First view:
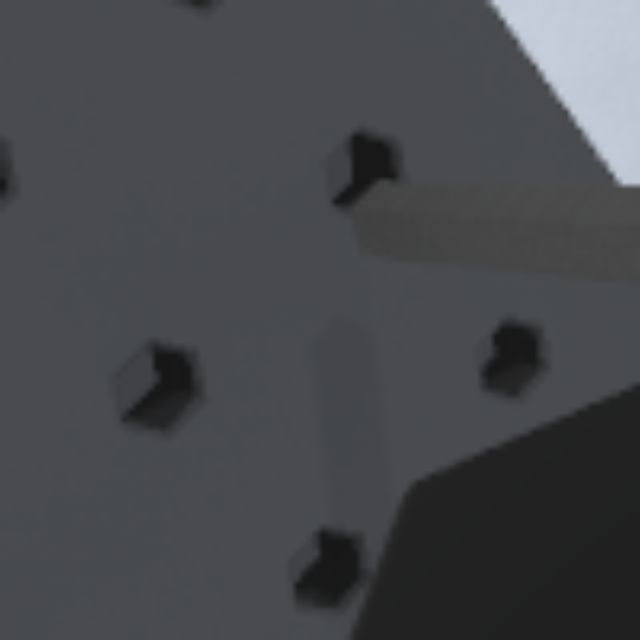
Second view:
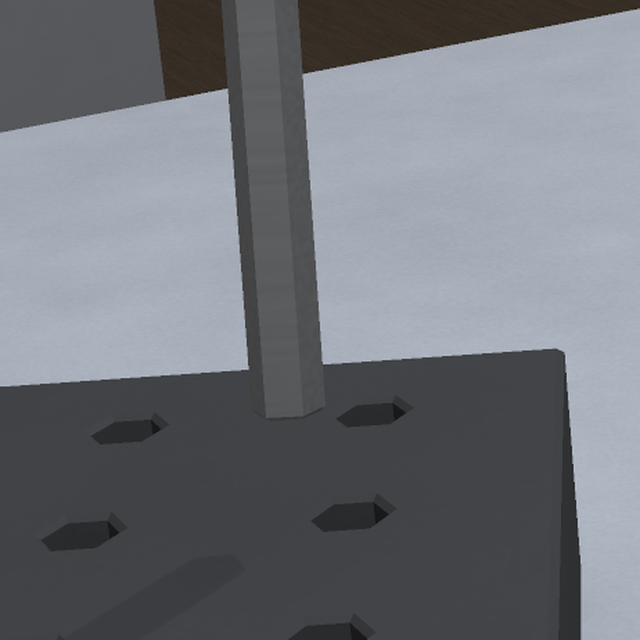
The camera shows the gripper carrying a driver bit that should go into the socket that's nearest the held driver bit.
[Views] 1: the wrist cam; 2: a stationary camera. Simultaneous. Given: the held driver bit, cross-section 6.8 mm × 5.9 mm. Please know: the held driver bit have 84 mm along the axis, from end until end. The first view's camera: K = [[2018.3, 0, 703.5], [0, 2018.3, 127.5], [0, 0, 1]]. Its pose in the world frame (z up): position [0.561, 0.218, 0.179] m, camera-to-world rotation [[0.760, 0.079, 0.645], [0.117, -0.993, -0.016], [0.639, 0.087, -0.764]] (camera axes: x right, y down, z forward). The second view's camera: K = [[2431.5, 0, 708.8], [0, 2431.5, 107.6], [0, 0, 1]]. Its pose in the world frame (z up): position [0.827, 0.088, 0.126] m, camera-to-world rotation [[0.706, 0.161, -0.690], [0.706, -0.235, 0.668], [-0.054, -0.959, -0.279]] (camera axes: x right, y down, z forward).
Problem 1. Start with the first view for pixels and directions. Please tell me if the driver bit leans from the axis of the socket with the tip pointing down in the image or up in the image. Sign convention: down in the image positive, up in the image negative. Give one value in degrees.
5
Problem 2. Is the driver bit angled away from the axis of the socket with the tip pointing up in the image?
no
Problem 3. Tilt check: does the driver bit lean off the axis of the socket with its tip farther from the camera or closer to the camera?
farther
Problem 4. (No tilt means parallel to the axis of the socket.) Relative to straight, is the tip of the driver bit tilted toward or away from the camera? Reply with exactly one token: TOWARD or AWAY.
AWAY
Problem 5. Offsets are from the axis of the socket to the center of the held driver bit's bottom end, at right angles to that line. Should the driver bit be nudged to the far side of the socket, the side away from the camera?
Yes
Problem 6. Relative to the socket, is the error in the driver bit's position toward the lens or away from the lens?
Toward the lens
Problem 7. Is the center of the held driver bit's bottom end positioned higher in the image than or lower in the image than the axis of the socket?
lower
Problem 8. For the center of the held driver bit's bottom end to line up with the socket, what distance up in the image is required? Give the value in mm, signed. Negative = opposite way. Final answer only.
3.4
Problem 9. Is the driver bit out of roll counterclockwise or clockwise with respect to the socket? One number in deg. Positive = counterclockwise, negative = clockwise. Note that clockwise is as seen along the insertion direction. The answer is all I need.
1
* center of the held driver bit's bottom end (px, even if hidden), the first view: [384, 220]
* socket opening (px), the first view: [366, 175]
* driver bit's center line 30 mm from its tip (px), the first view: [584, 233]
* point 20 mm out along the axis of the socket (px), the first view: [495, 202]
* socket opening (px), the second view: [349, 512]
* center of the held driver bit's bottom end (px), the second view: [288, 412]
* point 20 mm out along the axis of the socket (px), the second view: [328, 313]
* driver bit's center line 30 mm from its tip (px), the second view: [266, 94]
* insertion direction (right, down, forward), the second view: [0.05, 0.96, 0.28]
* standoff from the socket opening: 10.1 mm
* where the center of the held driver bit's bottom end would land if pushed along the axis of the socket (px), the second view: [299, 511]
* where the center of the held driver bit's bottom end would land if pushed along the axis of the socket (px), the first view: [322, 206]
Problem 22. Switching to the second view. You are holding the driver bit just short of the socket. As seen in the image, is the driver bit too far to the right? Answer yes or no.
No
